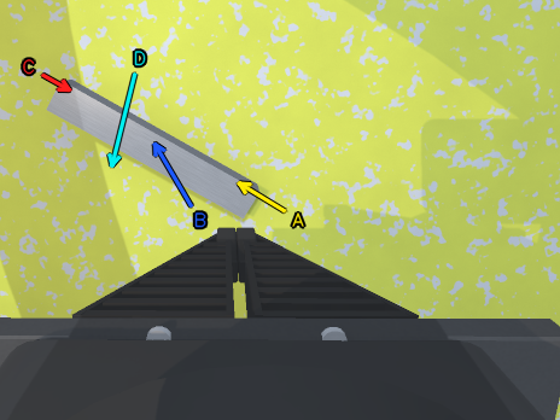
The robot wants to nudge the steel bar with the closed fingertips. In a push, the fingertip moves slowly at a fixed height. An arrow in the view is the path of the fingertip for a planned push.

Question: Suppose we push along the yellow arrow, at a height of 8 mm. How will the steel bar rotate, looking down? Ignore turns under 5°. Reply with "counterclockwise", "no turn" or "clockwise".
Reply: no turn
